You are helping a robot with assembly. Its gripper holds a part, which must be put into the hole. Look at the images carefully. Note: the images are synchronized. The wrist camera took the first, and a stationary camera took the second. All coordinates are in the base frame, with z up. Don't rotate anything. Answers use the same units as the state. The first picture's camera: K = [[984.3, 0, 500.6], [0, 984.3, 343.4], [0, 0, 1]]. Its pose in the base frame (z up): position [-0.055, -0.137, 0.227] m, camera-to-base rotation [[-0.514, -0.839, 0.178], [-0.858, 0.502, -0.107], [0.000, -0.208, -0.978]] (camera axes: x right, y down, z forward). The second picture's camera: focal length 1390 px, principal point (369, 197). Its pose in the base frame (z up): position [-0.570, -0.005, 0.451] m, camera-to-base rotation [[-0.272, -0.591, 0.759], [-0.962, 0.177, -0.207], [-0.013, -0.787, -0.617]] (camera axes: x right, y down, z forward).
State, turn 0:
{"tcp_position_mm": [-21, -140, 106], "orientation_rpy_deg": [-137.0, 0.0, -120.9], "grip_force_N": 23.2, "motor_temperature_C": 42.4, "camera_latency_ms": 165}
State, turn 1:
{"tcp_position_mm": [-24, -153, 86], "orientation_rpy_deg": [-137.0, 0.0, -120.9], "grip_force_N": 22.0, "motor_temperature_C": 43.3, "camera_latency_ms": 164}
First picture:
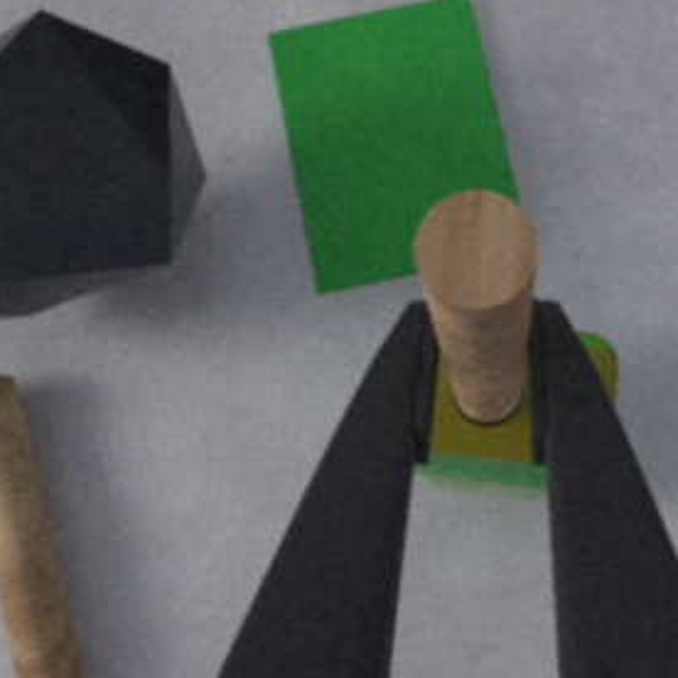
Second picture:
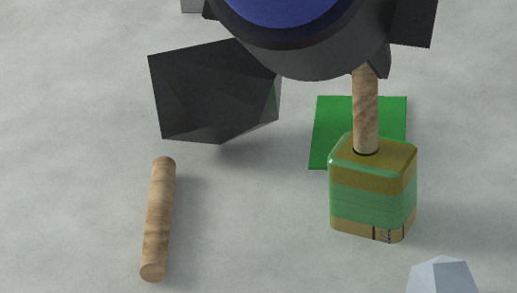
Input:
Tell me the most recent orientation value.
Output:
[-137.0, 0.0, -120.9]
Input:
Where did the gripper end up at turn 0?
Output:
[-21, -140, 106]
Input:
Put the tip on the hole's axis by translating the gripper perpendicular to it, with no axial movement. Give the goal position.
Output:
[-24, -153, 86]
